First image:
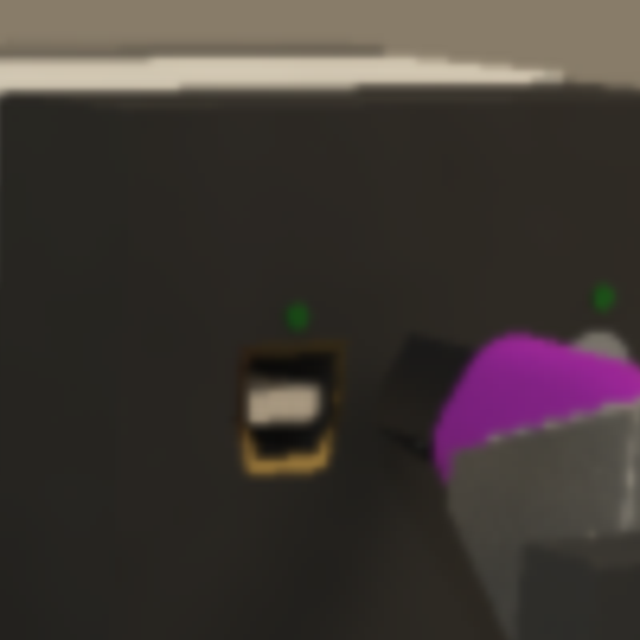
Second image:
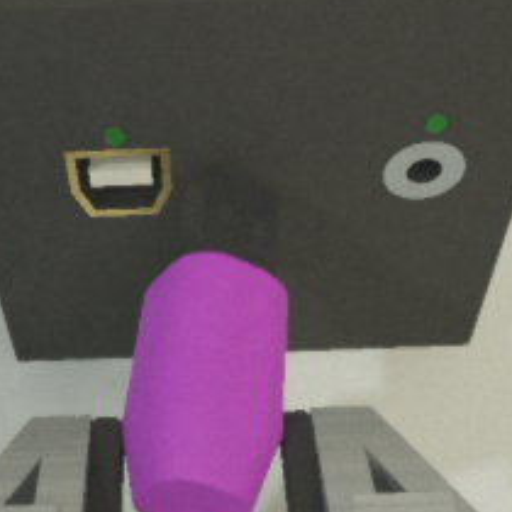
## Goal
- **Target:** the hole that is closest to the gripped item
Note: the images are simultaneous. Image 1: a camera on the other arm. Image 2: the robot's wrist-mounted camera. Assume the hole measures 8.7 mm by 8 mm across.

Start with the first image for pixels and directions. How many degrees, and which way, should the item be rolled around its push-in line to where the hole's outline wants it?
31° counterclockwise.

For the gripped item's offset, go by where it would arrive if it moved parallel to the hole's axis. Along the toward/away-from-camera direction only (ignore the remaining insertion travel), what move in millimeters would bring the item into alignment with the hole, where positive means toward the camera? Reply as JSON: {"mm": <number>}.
{"mm": 10}

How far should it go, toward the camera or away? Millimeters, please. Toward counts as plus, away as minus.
+10 mm

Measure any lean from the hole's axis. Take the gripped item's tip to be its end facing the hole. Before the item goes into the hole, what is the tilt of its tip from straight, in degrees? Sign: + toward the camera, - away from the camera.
-8°

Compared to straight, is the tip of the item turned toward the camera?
No

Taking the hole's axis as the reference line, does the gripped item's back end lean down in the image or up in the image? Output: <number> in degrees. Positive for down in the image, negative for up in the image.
+2
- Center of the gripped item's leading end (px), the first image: (420, 400)
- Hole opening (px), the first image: (289, 406)
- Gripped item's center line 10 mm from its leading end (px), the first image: (490, 420)
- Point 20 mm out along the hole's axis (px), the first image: (460, 445)
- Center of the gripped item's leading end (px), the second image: (226, 196)
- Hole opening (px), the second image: (120, 183)
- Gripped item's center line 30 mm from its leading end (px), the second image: (193, 491)
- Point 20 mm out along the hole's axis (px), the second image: (113, 352)
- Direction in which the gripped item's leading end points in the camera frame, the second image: [0.13, -0.68, 0.72]
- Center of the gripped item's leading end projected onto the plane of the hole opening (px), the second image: (225, 177)
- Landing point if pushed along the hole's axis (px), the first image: (398, 395)

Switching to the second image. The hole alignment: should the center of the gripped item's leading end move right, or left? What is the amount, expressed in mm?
Left, 11 mm
